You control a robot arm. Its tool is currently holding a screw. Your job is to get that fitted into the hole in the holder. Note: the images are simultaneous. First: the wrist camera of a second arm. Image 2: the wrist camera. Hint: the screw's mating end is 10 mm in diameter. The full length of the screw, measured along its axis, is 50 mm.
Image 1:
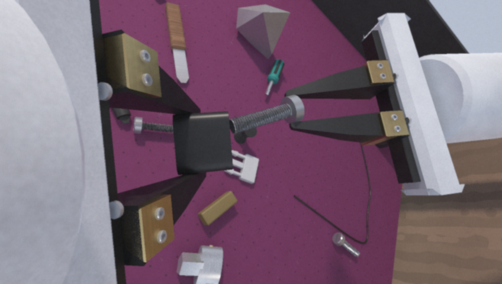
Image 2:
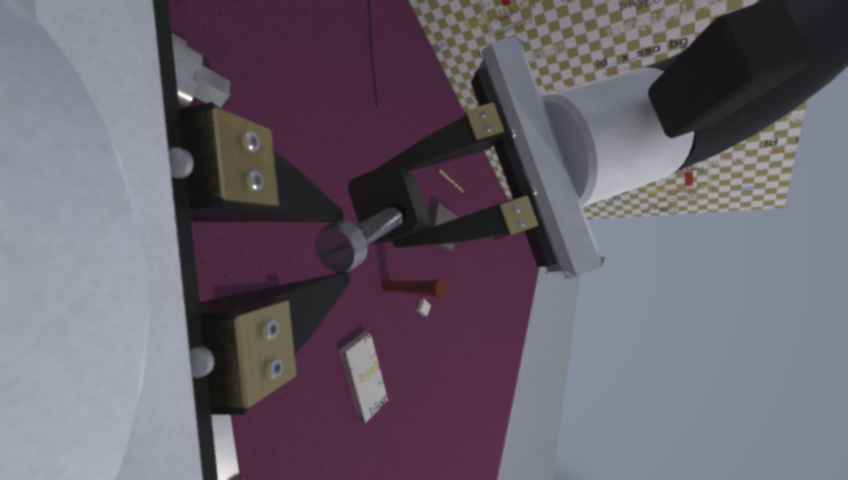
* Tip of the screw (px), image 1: (231, 126)
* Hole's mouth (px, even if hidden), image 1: (228, 128)
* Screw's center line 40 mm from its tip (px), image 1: (285, 111)
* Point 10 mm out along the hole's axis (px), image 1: (244, 127)
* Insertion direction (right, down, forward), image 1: [-0.98, 0.08, -0.16]
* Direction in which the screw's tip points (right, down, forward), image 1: [-0.88, 0.29, -0.38]
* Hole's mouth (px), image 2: (395, 214)
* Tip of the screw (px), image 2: (393, 217)
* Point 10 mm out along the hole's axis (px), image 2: (389, 213)
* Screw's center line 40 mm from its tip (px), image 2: (349, 242)
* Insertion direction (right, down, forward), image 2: [0.23, -0.03, 0.97]
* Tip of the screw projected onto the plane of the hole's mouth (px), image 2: (394, 217)
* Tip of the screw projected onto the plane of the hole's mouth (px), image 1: (228, 126)
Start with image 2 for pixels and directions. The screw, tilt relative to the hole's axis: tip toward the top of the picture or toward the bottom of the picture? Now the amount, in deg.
Up, 17.0°
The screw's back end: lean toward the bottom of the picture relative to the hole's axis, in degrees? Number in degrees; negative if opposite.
17.0
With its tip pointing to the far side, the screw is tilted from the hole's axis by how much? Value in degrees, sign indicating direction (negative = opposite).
-7.0
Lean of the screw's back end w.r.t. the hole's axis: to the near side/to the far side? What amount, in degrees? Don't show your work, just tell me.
Far side, 7.0°
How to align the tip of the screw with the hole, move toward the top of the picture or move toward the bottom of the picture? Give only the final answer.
Up
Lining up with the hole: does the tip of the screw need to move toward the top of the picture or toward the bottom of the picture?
Up
